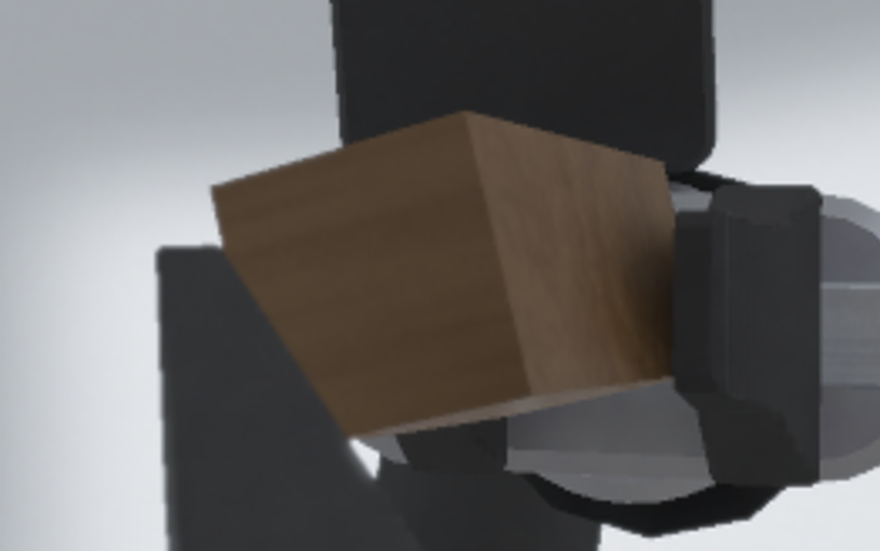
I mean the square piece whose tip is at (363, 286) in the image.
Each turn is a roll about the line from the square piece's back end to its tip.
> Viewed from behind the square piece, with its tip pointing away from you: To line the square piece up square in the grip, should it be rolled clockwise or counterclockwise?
Counterclockwise
